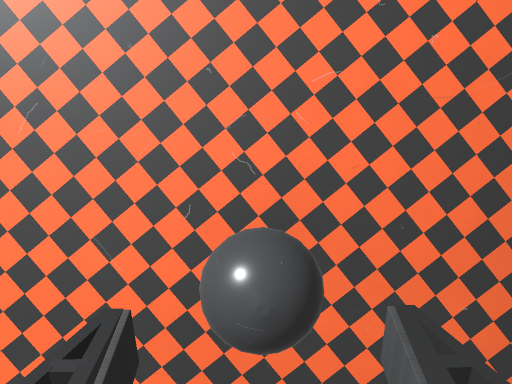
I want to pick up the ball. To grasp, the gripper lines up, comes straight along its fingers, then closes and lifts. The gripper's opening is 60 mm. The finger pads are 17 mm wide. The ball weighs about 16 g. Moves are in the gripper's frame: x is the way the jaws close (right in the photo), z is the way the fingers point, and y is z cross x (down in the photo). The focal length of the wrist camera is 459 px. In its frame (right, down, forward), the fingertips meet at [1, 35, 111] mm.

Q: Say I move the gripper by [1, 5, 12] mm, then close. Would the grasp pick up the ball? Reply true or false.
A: false

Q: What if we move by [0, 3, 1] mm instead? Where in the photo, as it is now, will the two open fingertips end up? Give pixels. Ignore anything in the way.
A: [138, 343] and [381, 340]

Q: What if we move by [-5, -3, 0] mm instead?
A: [114, 327] and [364, 324]
